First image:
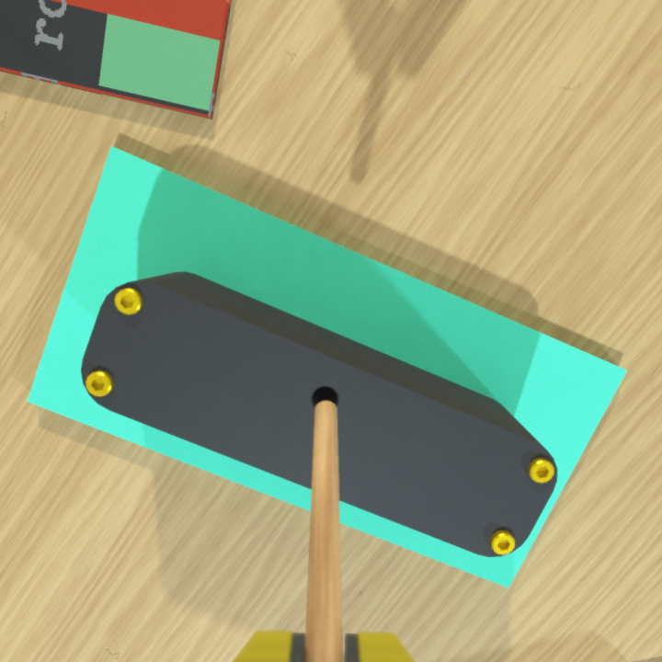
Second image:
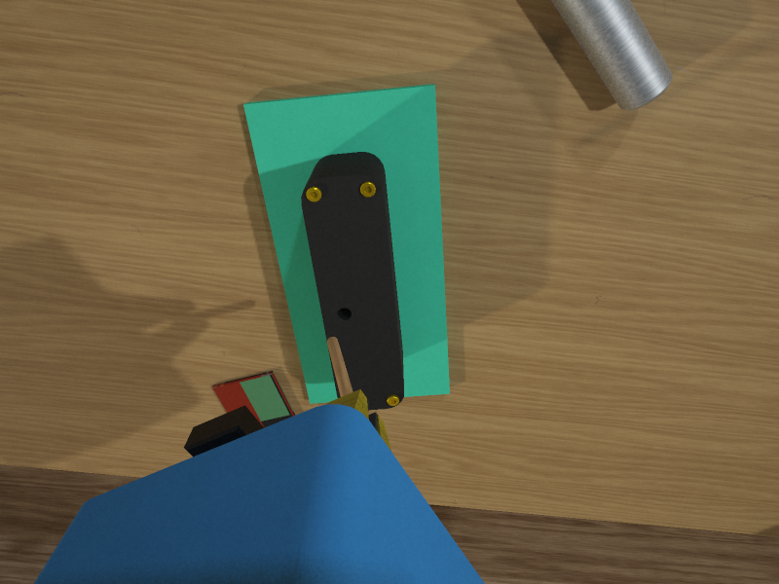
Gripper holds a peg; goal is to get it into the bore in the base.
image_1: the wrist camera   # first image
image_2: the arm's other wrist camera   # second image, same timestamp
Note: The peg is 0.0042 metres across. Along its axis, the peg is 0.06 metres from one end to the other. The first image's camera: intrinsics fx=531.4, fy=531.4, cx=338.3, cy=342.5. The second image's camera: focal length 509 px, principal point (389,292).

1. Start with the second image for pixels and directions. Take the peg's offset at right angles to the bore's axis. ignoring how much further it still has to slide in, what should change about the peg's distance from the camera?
make it closer
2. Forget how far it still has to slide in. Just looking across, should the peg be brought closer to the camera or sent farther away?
closer
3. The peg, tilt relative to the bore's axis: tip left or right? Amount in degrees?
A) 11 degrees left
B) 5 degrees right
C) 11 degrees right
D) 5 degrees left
A
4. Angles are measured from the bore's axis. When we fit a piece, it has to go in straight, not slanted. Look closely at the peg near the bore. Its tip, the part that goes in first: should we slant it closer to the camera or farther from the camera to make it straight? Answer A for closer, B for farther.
A
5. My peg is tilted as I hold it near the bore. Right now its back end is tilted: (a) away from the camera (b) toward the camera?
b
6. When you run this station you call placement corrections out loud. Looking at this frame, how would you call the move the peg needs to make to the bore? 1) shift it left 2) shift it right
2
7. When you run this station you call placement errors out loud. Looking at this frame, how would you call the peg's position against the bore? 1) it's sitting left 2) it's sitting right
1
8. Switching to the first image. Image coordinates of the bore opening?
(324,399)
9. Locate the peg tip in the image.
(325,409)
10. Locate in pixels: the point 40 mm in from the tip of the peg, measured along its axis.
(324,587)
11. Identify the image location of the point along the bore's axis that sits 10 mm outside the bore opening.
(324,413)
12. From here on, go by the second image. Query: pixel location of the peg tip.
(332,341)
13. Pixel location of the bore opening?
(344,314)
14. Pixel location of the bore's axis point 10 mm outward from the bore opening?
(342,327)
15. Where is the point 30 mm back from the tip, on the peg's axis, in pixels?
(343,380)
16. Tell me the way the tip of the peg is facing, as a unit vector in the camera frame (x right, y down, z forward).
[-0.22, -0.35, 0.91]
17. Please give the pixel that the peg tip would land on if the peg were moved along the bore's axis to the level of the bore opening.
(336,316)
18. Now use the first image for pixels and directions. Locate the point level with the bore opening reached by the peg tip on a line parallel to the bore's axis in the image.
(327,384)
